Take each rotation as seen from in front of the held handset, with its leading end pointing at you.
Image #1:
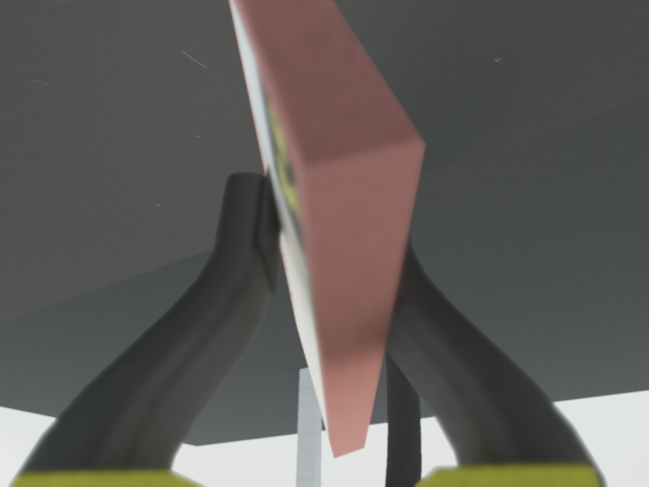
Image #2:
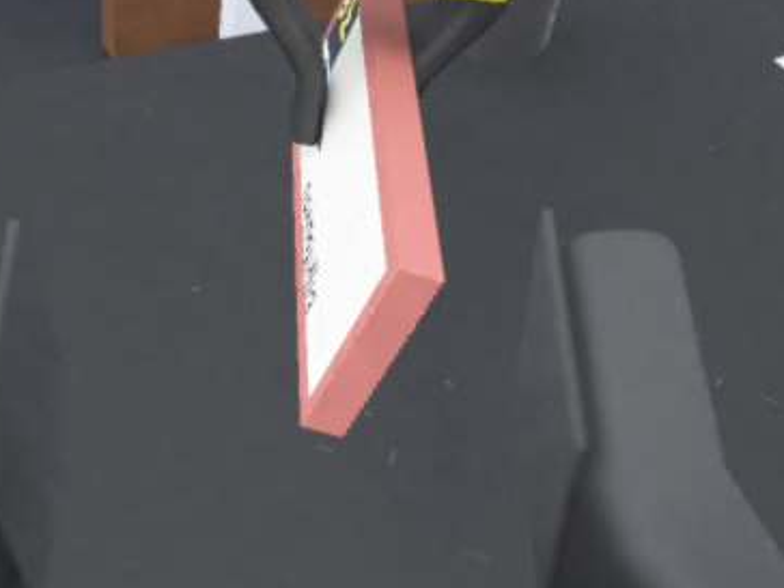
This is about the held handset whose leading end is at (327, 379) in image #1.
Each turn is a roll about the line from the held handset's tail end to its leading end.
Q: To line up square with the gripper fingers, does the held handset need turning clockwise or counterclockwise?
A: Counterclockwise
